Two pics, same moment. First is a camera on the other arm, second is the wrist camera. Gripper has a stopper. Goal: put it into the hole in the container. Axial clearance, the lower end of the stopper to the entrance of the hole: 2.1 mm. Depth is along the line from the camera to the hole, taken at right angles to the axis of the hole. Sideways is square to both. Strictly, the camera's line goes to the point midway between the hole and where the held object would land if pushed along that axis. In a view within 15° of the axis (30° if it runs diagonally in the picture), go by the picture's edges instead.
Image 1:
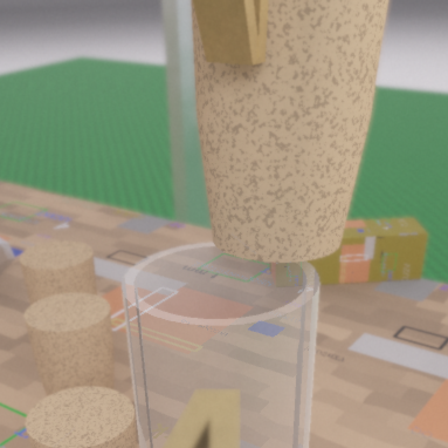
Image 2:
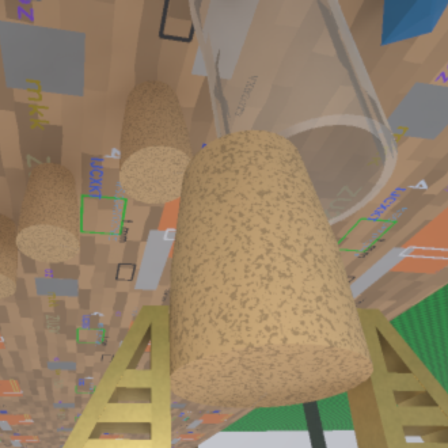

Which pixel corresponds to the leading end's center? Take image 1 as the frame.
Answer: [276, 239]

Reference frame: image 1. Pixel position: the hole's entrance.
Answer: [220, 278]

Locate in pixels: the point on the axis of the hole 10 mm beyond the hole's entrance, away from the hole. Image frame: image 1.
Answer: [219, 225]

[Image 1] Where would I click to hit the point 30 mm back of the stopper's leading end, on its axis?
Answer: [285, 68]

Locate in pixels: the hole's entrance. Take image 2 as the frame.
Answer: [307, 185]

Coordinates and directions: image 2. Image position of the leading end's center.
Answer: [240, 180]

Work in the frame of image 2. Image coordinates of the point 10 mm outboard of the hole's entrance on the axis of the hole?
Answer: [317, 220]

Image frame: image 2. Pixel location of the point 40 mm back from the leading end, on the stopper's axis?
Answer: [261, 351]

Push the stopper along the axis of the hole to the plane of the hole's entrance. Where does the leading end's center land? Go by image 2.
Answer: [239, 173]

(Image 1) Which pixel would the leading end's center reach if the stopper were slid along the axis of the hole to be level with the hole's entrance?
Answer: [276, 250]

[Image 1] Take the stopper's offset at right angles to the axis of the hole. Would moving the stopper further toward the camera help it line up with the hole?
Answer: Yes

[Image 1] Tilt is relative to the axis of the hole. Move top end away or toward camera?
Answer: toward

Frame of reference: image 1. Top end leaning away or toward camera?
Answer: away

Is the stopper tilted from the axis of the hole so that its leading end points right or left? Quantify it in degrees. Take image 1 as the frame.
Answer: left, 1°
